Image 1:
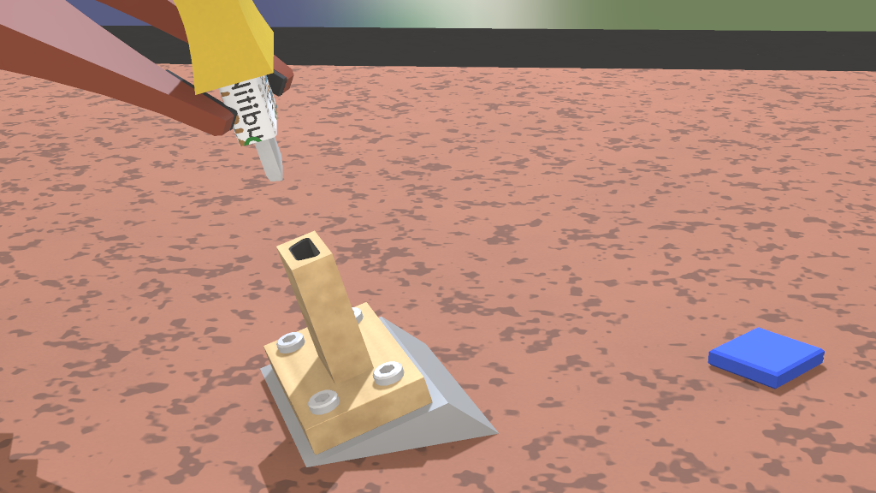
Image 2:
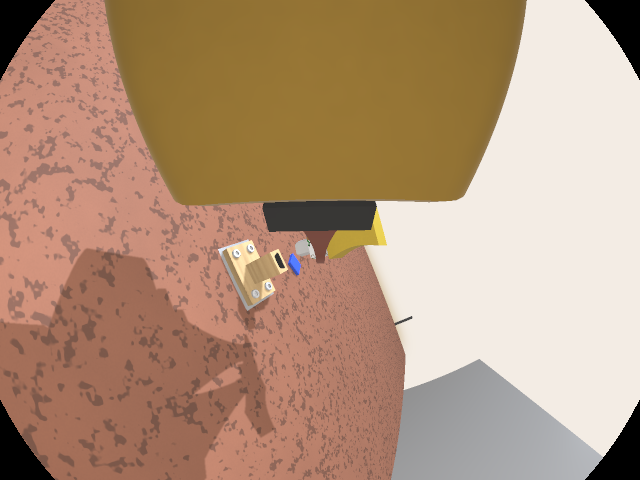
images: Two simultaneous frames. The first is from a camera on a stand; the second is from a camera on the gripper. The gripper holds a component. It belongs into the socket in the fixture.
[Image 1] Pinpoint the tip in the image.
[276, 173]
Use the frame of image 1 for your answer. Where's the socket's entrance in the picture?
[303, 249]
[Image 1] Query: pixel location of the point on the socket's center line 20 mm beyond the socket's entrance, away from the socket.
[268, 157]
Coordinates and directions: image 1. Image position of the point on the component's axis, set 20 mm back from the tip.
[242, 79]
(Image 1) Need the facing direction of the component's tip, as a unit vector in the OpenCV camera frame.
[0.24, 0.83, 0.50]
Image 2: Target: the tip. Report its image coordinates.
[296, 249]
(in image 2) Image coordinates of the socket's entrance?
[279, 261]
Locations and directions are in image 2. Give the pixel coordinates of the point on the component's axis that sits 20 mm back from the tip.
[326, 240]
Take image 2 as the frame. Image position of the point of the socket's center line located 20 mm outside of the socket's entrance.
[303, 250]
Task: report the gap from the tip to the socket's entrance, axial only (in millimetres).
15.9
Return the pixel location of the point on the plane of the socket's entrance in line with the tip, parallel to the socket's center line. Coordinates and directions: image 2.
[278, 258]
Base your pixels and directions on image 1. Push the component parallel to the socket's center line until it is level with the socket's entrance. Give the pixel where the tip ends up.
[303, 245]
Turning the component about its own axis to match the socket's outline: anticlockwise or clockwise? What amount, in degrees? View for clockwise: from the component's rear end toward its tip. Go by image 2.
15 degrees anticlockwise
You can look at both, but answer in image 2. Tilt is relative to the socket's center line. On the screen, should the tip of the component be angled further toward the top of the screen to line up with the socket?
No
